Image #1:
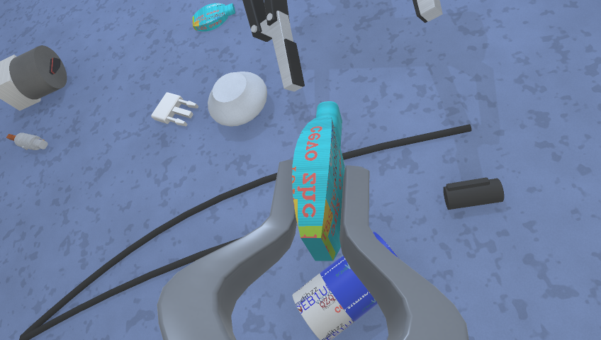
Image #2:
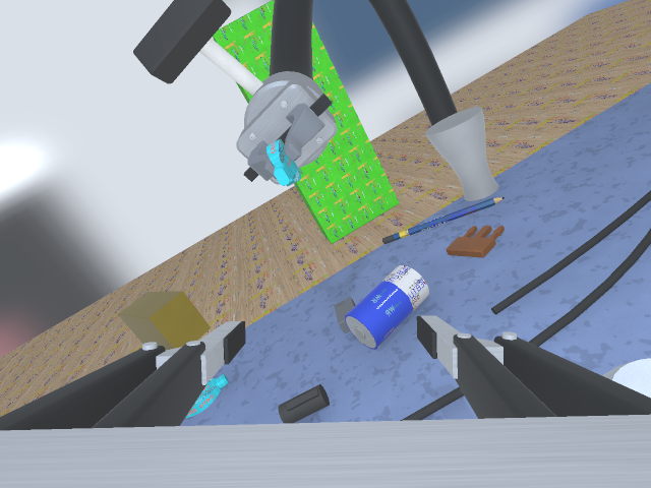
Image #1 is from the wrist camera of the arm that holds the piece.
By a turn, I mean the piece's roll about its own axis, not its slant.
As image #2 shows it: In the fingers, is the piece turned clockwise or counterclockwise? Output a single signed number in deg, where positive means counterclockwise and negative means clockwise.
-15
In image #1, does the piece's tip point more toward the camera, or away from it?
away
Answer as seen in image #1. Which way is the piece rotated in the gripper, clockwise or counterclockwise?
counterclockwise
